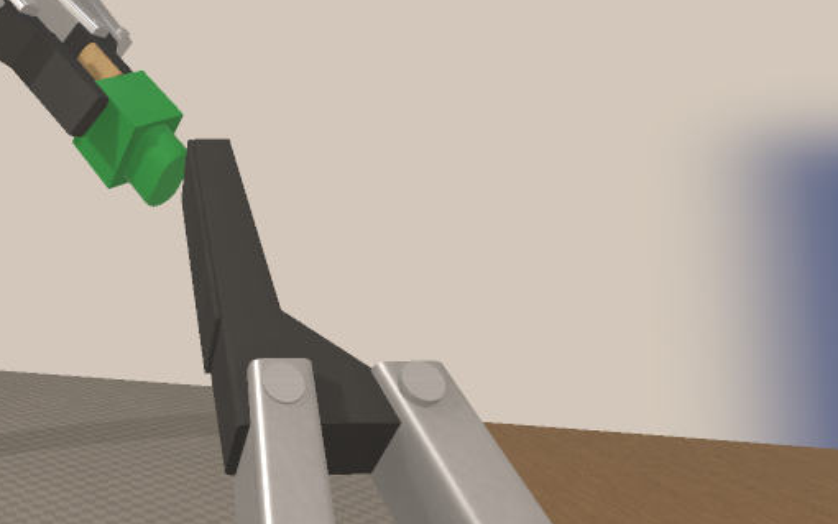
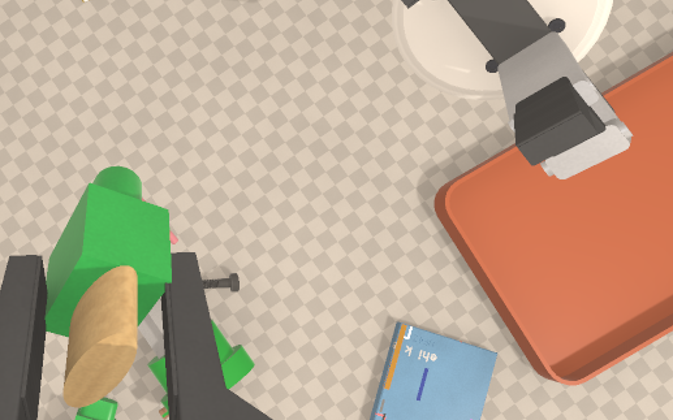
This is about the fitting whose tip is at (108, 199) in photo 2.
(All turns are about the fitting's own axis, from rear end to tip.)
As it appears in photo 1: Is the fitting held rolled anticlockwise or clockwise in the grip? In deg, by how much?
25° anticlockwise
